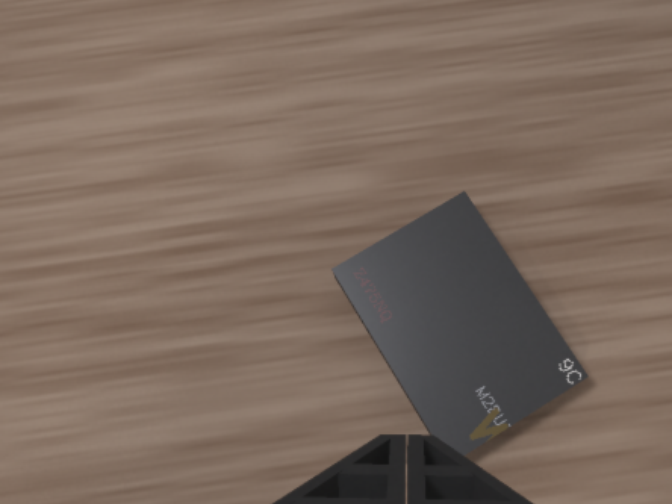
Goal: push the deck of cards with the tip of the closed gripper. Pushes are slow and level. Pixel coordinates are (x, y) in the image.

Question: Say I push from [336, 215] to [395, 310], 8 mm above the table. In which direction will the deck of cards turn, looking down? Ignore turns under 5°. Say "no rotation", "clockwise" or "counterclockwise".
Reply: counterclockwise
